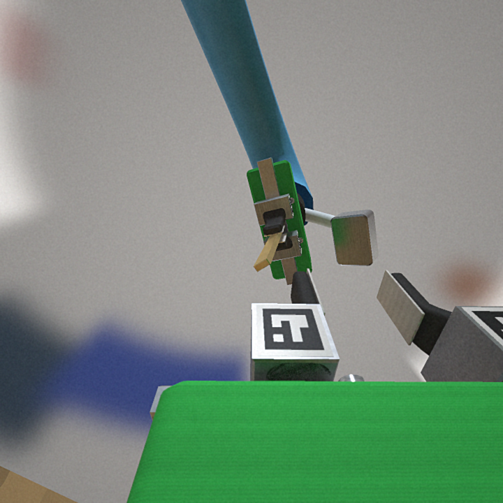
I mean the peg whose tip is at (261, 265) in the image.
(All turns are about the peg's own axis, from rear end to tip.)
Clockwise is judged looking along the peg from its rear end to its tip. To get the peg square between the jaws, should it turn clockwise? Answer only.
no

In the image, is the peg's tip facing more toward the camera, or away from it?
toward
